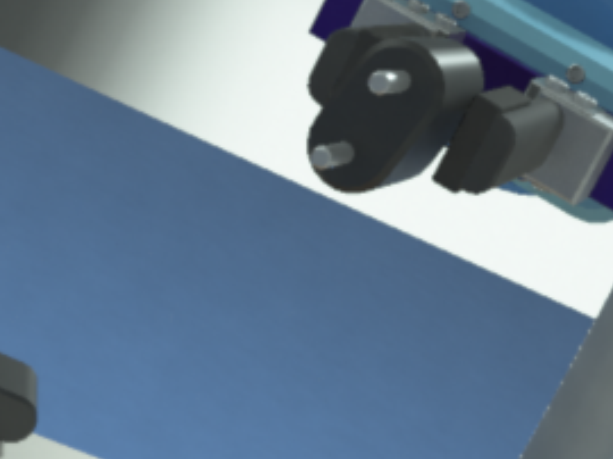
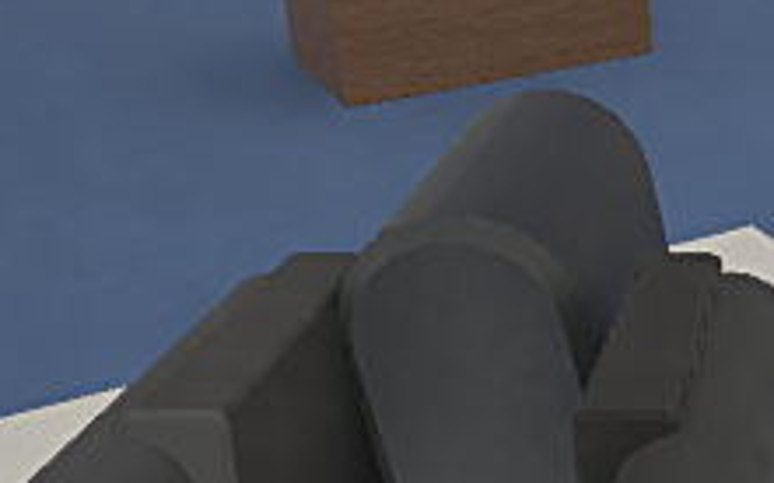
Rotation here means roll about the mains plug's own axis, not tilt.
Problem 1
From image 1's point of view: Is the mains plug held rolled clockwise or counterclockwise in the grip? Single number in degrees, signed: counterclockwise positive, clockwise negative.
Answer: -10
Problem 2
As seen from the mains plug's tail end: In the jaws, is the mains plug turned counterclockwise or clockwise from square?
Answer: Counterclockwise
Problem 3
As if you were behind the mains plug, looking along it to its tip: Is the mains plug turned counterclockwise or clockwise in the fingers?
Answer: Counterclockwise
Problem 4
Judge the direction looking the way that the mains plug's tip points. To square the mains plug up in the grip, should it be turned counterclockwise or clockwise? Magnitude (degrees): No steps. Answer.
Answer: Clockwise, 10°
